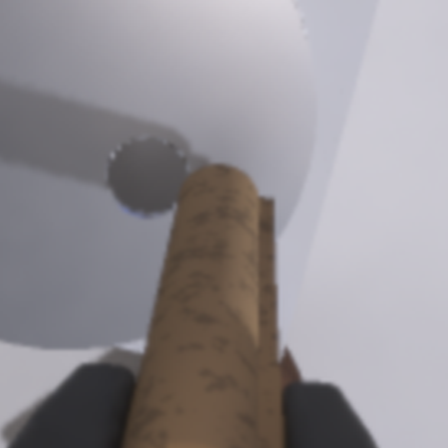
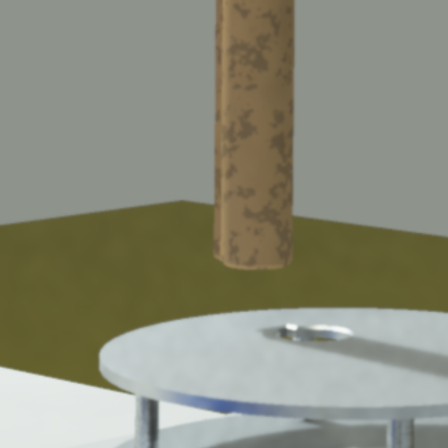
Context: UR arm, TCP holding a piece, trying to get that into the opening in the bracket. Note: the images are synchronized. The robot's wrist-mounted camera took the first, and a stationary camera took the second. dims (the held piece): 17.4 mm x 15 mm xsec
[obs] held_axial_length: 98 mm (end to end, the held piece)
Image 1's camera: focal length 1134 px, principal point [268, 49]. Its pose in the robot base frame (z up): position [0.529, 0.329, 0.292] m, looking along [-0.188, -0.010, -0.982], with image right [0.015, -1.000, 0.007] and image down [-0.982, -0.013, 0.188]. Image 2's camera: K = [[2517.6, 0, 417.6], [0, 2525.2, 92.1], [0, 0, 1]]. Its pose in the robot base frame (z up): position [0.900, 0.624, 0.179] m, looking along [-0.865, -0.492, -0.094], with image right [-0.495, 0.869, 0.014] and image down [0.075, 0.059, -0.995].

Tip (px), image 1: [219, 201]
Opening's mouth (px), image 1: [147, 177]
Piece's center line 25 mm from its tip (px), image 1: [213, 250]
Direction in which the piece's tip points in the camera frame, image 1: [-0.01, -0.19, 0.98]
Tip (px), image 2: [256, 264]
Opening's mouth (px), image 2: [313, 333]
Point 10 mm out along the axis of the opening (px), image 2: [313, 285]
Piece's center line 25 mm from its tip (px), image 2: [257, 146]
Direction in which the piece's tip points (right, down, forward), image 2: [-0.01, 1.00, 0.09]
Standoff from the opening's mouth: 1.3 cm
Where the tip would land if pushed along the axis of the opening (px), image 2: [256, 325]
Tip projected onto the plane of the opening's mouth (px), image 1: [221, 180]

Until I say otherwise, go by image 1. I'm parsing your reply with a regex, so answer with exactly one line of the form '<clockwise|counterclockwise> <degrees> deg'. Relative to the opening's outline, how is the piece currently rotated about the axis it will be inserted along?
counterclockwise 9 deg

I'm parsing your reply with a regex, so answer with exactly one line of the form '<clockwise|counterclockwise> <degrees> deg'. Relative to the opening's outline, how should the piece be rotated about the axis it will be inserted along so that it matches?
clockwise 9 deg
